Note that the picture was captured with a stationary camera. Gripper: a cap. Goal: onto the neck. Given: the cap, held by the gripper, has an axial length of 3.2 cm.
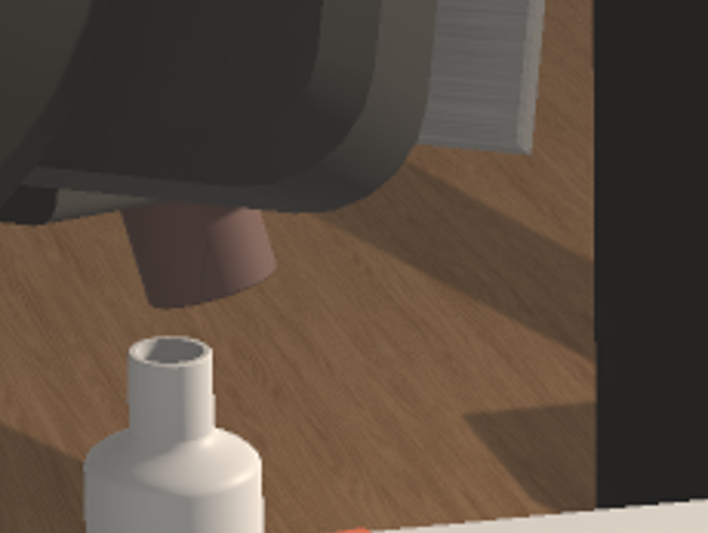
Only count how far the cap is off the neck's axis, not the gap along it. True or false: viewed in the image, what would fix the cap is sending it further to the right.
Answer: False

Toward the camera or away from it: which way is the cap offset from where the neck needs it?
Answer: Toward

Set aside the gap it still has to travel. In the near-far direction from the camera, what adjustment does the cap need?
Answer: Move it farther from the camera.

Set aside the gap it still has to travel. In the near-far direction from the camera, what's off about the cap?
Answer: It's too near the camera.

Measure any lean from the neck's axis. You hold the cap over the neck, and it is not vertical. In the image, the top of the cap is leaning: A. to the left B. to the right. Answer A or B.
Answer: A

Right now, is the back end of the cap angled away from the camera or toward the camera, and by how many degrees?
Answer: Away from the camera, 7 degrees
